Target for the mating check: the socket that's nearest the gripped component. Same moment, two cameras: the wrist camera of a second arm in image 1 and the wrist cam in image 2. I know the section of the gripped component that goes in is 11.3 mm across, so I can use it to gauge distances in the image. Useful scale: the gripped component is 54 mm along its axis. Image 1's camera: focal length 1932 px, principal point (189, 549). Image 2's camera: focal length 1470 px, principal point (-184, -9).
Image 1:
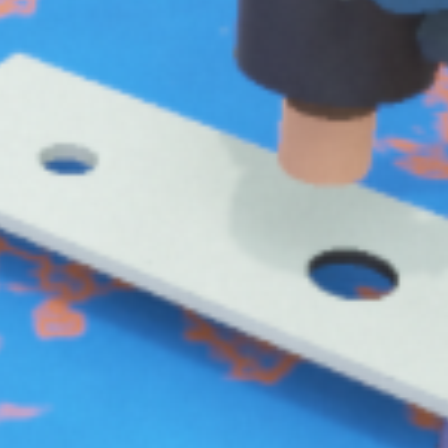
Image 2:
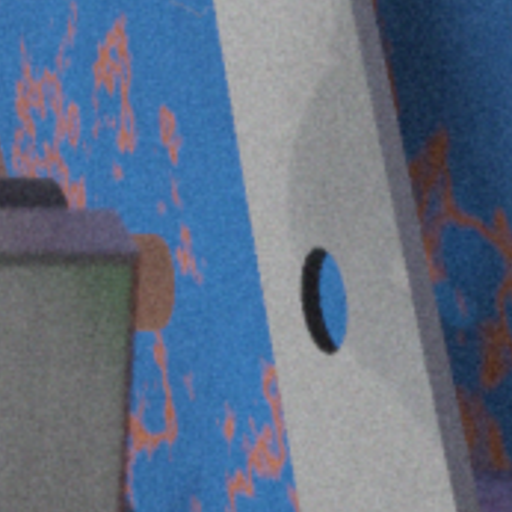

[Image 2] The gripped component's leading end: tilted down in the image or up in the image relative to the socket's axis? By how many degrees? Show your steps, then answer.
Leading end at (158, 282)
10 mm back along its center line: (76, 280)
If it were straight, that would be at (76, 285)
The difference has a component of 4.7 px up in the image
At about 8.69 px/mm, that's 4.7 / 8.69 = 0.5 mm
Its tail end leans asin(0.5 / 10) = 3° that way, so its leading end points down in the image
Final answer: down, 3°
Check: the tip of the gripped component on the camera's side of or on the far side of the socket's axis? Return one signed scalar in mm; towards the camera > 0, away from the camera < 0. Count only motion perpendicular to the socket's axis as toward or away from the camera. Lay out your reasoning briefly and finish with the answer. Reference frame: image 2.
Image 2: leading end at (158, 282), socket at (323, 300)
Image 1: leading end at (323, 165), socket at (352, 274)
Let g be the gap along the axis, d the offset away from image 2's camera, and s the offset downward in image 2
s ≈ -2.8 mm
In image 2 it looks 18.1 mm out along the axis: 0.91 g + 0.41 d = 18.1
In image 1 it looks 12.4 mm out along the axis: 0.84 g - 0.45 d - 0.29 s = 12.4
Solving: g = 17.1 mm, d = 6.2 mm
Final answer: -6.2
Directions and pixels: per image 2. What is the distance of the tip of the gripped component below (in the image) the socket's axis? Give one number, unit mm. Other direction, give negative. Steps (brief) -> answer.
Leading end at (158, 282), socket at (323, 300)
Gap along the axis ≈ 17.1 mm
Pushed straight in, it lands at (297, 276)
Its miss has a component of 24.7 px up in the image
Scale that way ≈ 8.75 px/mm
Offset = 24.7 / 8.75 = 2.8 mm
Final answer: -2.8
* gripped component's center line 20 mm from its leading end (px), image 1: (341, 8)
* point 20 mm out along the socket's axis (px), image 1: (376, 136)
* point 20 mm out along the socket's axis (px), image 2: (153, 307)
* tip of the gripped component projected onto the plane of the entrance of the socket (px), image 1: (305, 283)
